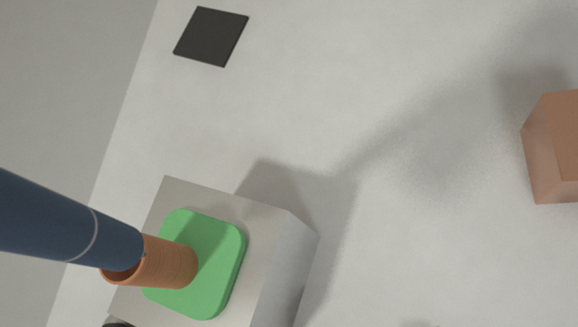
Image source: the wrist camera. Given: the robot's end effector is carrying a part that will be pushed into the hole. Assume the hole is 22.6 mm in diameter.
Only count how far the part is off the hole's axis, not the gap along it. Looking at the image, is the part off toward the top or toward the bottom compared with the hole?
It's off toward the top of the image.
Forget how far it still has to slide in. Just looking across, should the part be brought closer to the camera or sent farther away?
farther away
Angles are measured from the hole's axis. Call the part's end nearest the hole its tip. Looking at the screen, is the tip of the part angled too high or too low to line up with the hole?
Too low
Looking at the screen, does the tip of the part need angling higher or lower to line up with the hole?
Higher
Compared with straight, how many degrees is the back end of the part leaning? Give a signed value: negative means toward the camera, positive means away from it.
-12.8°
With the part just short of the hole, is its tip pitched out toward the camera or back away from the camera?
Back away from the camera
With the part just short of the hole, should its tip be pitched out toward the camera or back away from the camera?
Out toward the camera
